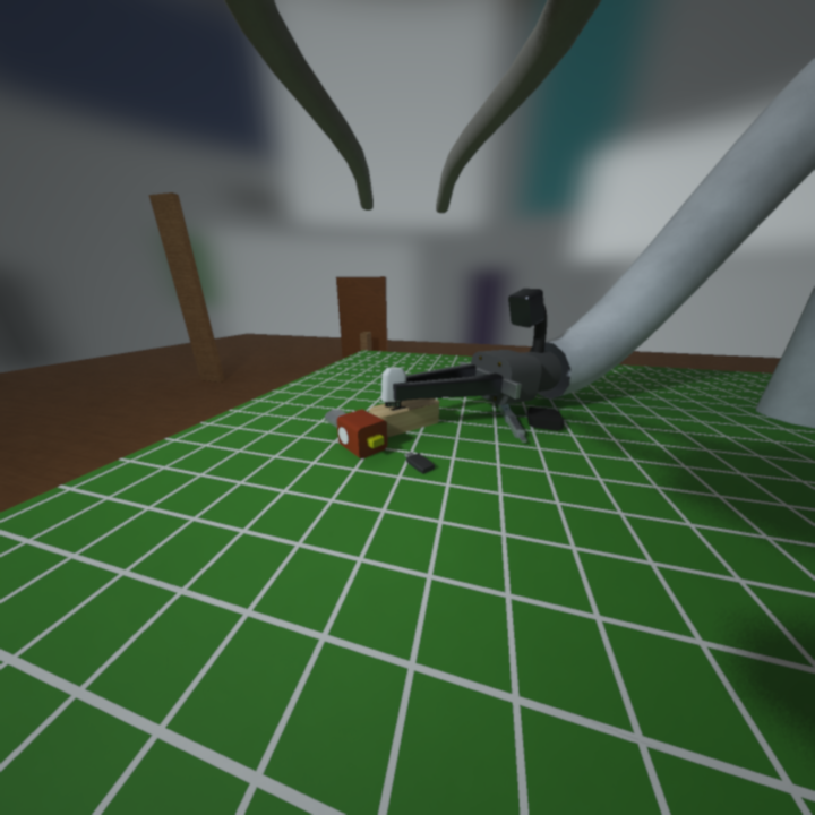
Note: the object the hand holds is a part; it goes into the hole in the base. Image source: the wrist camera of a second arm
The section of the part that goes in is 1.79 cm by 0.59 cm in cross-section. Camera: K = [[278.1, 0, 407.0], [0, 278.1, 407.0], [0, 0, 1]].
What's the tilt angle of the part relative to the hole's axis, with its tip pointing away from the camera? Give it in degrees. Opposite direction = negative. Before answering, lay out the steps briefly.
If it were straight, the part would be seen about 68° from end-on
It's seen about 74° from end-on
Its rear end leans 74 - 68 = 6° away from the camera, so its tip points towards the camera
Final answer: -6
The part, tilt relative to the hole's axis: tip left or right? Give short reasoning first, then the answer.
Tip at x=392, y=406
30 mm back along its center line: x=394, y=377
If it were straight, that would be at x=392, y=378
The difference has a component of 2.1 px right
At about 1.01 px/mm, that's 2.1 / 1.01 = 2.1 mm
Its rear end leans asin(2.1 / 30) = 4° that way, so its tip points left
Final answer: left
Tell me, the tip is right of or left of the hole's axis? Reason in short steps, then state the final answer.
Tip at x=392, y=406, hole at x=398, y=408
Gap along the axis ≈ 3.7 mm
Pushed straight in, it lands at x=393, y=409
Its miss has a component of 5.7 px left
Scale that way ≈ 0.96 px/mm
Offset = 5.7 / 0.96 = 5.9 mm
Final answer: left
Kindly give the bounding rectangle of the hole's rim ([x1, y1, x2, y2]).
[390, 406, 406, 410]
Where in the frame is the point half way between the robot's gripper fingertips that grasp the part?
x=390, y=389
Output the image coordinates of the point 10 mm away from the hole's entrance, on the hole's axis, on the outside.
x=398, y=399
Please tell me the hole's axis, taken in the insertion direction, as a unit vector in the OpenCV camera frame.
[-0.01, 0.93, 0.38]
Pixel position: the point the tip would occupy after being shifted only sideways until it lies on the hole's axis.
x=398, y=405
